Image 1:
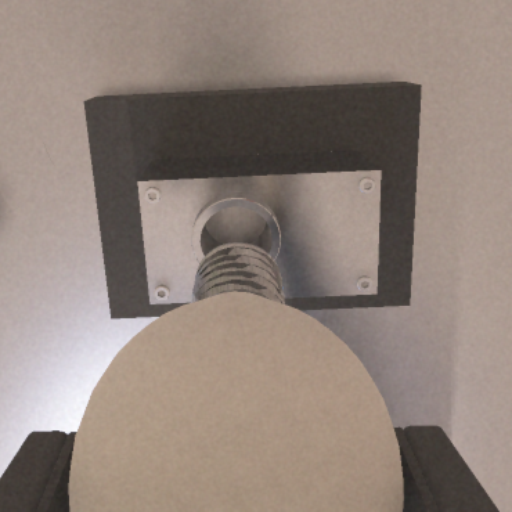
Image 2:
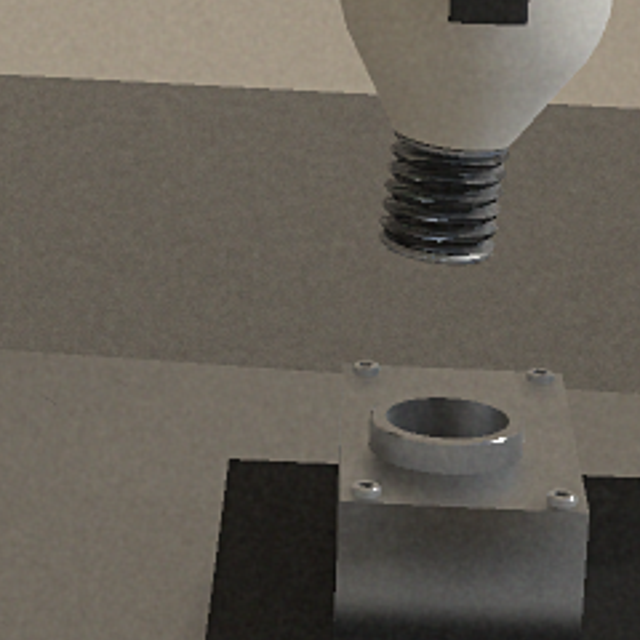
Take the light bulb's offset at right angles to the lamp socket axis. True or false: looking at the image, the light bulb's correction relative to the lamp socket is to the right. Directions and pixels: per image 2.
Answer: True

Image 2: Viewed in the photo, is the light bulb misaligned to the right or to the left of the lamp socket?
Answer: Left

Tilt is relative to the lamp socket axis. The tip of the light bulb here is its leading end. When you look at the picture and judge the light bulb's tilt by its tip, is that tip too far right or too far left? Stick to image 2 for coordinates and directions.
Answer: The tip is too far left.
